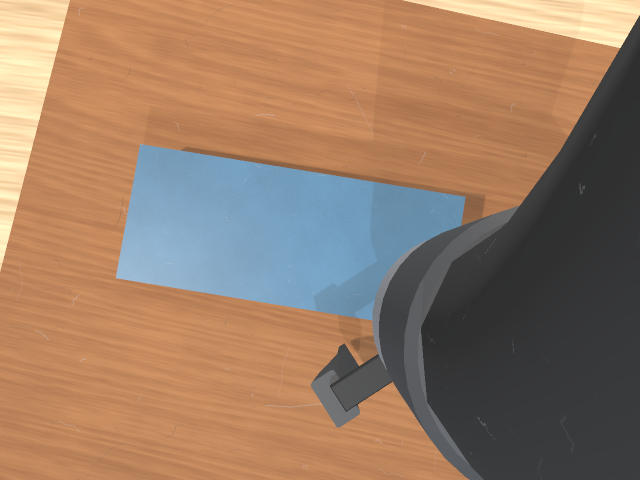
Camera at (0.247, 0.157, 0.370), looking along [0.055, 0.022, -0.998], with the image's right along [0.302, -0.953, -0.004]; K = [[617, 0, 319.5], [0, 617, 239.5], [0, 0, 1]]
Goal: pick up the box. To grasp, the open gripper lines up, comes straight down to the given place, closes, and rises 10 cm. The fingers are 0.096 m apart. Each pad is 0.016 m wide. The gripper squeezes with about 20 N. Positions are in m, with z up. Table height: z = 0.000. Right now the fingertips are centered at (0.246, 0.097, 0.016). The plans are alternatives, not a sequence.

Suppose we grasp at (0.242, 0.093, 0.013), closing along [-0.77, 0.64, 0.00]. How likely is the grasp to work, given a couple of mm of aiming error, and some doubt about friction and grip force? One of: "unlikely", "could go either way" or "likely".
unlikely

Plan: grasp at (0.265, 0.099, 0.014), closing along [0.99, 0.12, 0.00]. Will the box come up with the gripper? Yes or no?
Yes

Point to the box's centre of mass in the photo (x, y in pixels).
(293, 239)
